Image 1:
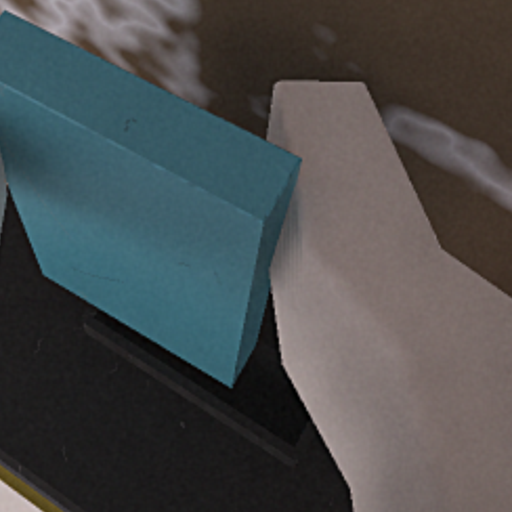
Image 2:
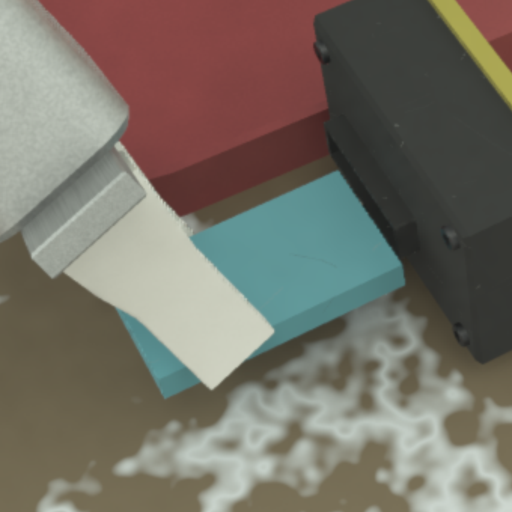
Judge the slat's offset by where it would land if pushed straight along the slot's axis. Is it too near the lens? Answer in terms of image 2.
Yes
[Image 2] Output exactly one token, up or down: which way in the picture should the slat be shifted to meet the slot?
up
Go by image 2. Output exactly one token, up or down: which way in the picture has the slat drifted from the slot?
down
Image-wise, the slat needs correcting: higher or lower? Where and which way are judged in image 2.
Higher
